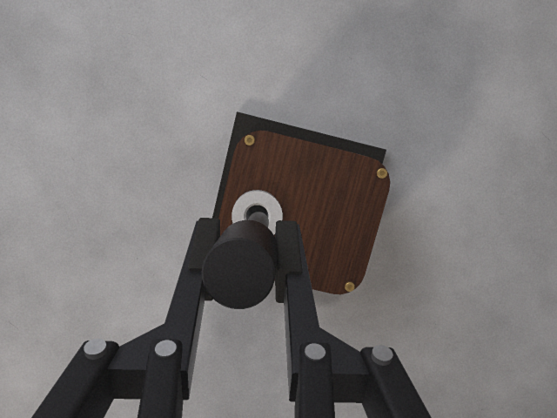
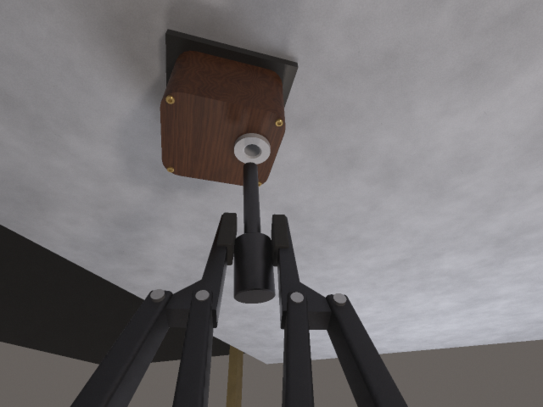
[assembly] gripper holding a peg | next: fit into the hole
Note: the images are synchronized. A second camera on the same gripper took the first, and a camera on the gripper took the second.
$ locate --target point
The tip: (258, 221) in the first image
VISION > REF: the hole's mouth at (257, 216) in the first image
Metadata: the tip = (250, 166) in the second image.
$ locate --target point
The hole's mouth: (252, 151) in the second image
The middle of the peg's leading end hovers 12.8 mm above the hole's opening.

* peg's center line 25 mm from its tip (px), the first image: (254, 233)
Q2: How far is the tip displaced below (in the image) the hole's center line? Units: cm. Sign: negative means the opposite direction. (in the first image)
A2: 0.0
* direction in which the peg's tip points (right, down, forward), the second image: [-0.07, -0.81, 0.59]
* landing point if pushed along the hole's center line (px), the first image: (259, 216)
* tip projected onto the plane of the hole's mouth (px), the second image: (250, 151)
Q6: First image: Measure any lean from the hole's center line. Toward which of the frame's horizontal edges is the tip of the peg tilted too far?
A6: Toward the bottom edge
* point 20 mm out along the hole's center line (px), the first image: (256, 225)
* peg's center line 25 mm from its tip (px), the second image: (251, 199)
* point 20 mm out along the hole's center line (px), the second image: (251, 174)
